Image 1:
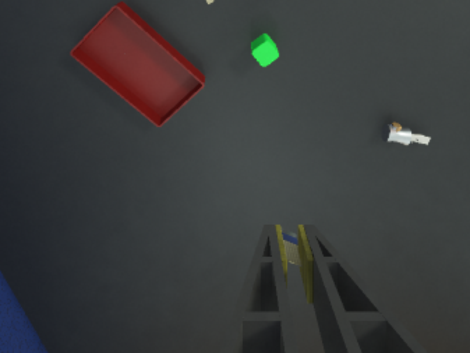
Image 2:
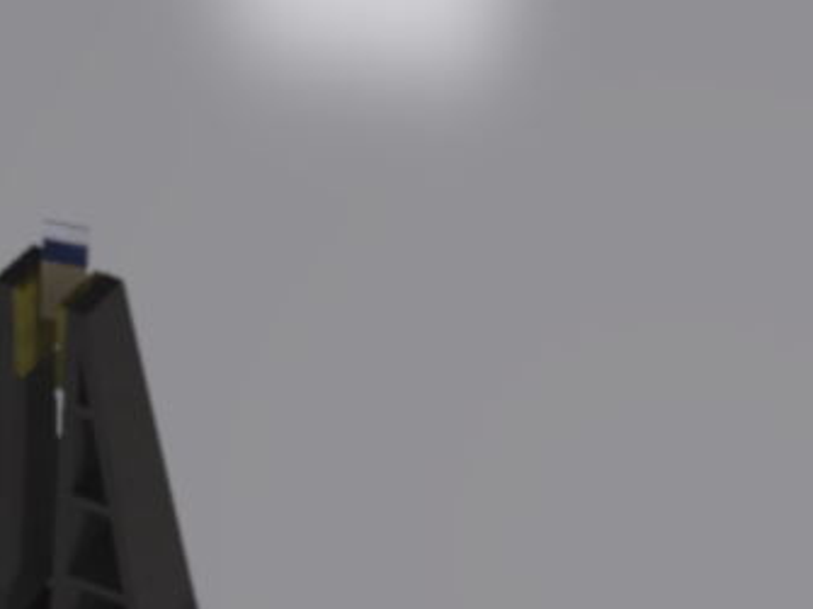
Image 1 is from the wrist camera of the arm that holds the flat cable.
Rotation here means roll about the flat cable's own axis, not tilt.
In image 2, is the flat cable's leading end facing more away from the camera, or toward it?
toward
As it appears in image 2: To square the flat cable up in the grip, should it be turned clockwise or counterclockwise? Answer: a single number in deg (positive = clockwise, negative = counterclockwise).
21
